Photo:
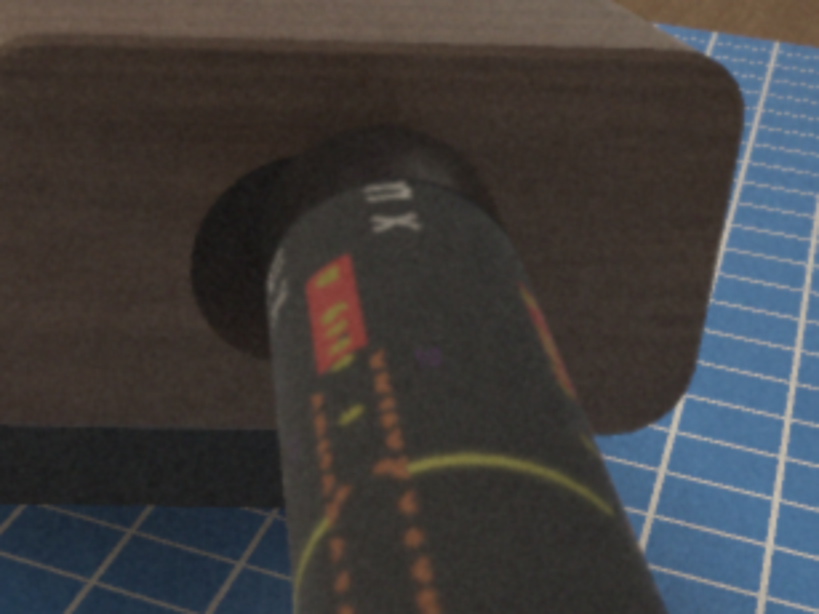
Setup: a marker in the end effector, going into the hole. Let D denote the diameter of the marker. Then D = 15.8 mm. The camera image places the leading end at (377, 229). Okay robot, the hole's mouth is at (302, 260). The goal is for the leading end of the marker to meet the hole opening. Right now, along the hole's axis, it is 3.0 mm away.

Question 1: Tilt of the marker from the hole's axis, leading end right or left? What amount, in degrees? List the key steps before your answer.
Leading end at (377, 229)
30 mm back along its center line: (425, 421)
If it were straight, that would be at (561, 429)
The difference has a component of 129.9 px left
At about 17.82 px/mm, that's 129.9 / 17.82 = 7.3 mm
Its back end leans asin(7.3 / 30) = 14° that way, so its leading end points right
Answer: 14 deg right
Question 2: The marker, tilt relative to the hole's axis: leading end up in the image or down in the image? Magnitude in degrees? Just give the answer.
0 deg
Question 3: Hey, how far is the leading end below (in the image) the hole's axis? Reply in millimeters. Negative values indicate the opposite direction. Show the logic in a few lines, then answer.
Leading end at (377, 229), hole at (302, 260)
Gap along the axis ≈ 3.0 mm
Pushed straight in, it lands at (363, 213)
Its miss has a component of 46.8 px up in the image
Scale that way ≈ 13.05 px/mm
Offset = 46.8 / 13.05 = 3.6 mm
Answer: -3.6
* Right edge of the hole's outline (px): (414, 259)
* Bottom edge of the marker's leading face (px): (368, 319)
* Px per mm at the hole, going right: 13.8
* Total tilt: 14 deg
